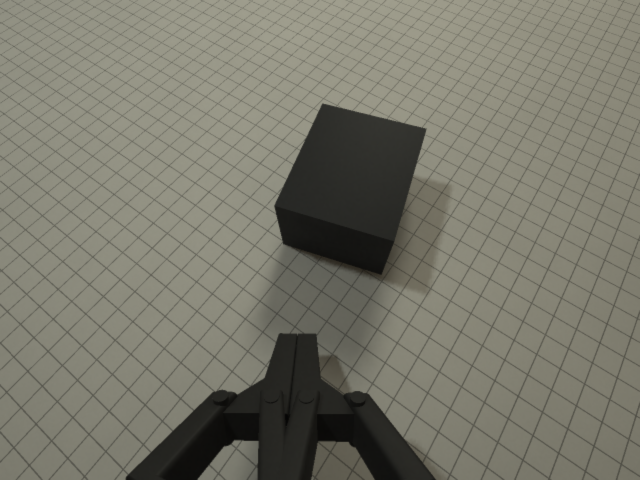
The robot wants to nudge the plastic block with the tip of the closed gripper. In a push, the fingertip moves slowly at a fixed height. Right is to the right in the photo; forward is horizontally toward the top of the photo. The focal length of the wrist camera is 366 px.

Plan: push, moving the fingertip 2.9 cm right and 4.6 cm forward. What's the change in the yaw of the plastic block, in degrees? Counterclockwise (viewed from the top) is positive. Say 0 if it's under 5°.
15

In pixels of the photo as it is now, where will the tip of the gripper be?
(367, 238)

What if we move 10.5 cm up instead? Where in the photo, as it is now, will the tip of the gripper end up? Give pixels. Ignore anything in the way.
(243, 191)

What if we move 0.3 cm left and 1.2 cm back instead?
(289, 377)
